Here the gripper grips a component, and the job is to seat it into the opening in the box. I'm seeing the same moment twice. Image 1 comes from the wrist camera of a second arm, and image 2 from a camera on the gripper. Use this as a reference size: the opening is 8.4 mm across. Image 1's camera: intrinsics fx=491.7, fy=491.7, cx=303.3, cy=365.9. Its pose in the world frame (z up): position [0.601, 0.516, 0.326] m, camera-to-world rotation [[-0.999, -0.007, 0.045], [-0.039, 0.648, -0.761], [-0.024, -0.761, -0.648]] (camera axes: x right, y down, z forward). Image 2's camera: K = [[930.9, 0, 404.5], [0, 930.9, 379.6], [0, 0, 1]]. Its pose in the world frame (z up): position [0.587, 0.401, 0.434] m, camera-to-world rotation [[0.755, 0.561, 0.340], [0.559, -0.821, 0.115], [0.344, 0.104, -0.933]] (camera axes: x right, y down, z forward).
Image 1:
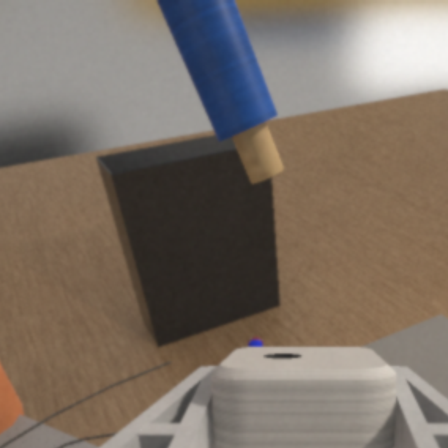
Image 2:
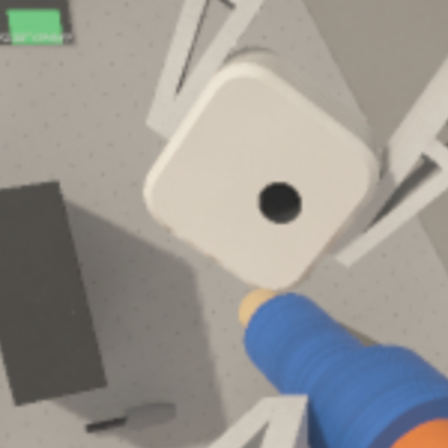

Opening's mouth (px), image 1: (282, 356)
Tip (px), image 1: (267, 176)
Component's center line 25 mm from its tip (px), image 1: (212, 42)
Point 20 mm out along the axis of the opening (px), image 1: (282, 260)
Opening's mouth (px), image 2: (280, 203)
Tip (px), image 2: (260, 309)
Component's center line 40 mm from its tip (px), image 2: (383, 430)
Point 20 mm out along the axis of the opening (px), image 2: (266, 244)
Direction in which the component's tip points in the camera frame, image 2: [-0.49, -0.43, 0.76]
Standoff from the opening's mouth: 37 mm
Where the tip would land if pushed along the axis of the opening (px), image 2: (285, 221)
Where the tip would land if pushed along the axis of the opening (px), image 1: (269, 354)
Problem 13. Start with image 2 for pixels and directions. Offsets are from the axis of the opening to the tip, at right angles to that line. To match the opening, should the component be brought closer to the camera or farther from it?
Closer
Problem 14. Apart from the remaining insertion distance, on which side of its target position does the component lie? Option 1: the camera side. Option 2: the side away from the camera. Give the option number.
2
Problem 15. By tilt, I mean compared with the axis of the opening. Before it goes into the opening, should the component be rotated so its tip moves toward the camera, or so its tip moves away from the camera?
It should be rotated so its tip moves toward the camera.
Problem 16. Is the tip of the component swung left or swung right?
It's swung left.
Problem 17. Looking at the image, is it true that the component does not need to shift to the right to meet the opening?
Yes
